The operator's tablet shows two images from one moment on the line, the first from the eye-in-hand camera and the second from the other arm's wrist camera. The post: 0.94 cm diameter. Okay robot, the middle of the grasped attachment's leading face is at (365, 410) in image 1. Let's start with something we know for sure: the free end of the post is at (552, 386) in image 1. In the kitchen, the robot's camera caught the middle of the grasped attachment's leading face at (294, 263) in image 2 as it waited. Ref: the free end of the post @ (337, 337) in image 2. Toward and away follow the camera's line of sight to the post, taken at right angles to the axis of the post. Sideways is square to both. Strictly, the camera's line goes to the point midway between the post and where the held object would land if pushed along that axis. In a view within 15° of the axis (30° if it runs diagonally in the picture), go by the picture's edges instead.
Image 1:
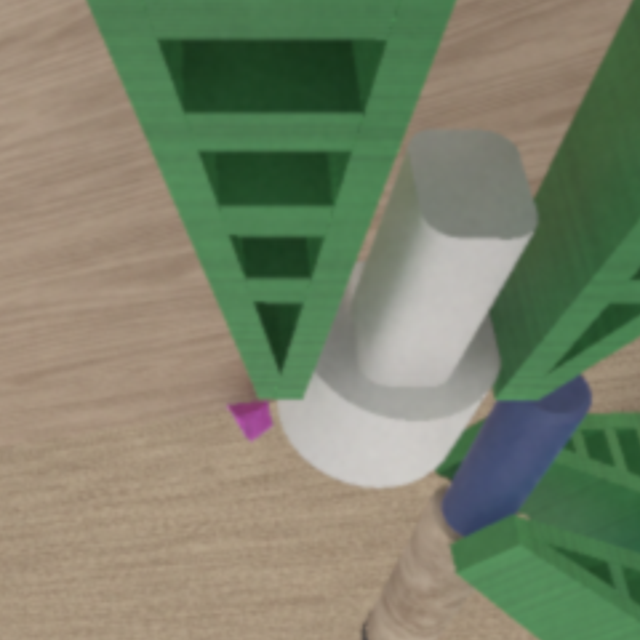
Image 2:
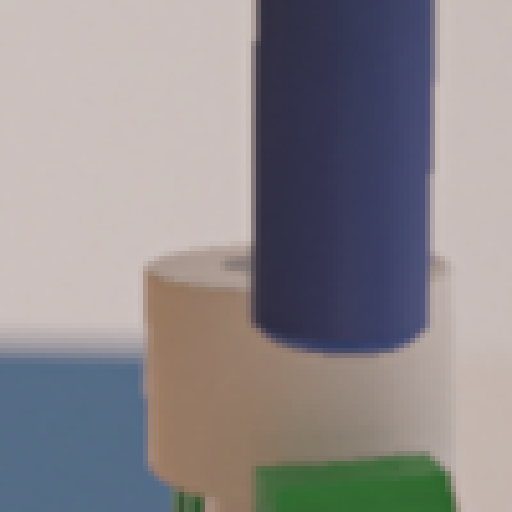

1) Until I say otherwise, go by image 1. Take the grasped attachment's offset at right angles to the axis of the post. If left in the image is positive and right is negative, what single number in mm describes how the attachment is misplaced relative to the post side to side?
+17 mm

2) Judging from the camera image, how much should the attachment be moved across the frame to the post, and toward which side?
17 mm toward the right

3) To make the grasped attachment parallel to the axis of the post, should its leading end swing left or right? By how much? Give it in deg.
3.6° right

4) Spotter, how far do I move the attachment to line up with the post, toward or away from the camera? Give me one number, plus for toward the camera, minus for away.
-14 mm

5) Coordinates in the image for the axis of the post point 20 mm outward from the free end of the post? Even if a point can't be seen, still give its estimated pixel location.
(629, 262)

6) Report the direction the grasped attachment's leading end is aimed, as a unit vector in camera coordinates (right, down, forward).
[-0.03, 0.48, 0.88]

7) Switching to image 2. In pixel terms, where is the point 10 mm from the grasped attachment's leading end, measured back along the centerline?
(298, 410)

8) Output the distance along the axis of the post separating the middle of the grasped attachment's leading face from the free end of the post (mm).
1

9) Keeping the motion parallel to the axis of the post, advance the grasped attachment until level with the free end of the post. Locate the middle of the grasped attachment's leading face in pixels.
(294, 252)

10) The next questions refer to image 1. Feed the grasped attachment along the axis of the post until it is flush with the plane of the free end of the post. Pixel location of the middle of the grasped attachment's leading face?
(364, 413)
